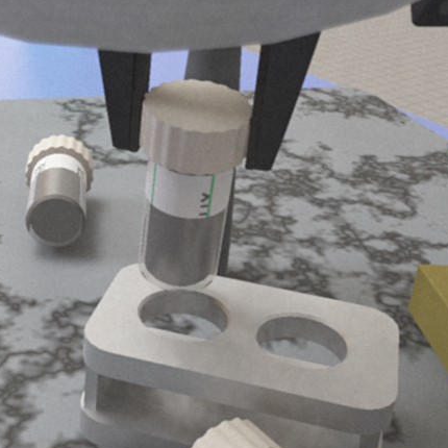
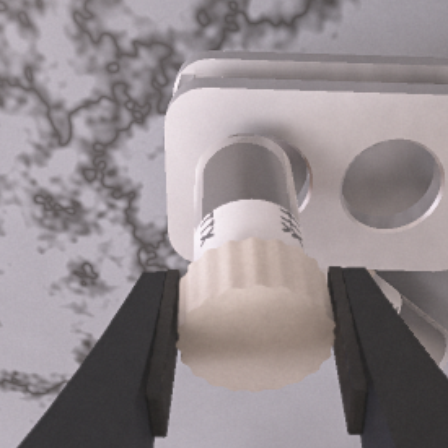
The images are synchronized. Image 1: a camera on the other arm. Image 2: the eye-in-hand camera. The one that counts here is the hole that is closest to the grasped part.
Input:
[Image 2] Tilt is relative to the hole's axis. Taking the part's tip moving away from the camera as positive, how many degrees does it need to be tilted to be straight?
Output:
8°

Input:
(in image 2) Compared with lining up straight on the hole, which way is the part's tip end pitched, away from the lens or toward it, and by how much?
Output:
Toward the lens, 8°

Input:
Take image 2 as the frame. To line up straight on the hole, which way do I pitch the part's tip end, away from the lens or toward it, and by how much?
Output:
Away from the lens, 8°

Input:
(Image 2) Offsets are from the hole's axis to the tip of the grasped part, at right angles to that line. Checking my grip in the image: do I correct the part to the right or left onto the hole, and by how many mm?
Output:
Right, 3.6 mm

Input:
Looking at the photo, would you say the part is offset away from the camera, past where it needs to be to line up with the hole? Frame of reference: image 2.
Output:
No

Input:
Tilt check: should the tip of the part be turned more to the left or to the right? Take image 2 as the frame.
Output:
right

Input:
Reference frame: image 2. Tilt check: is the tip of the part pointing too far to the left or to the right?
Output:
left
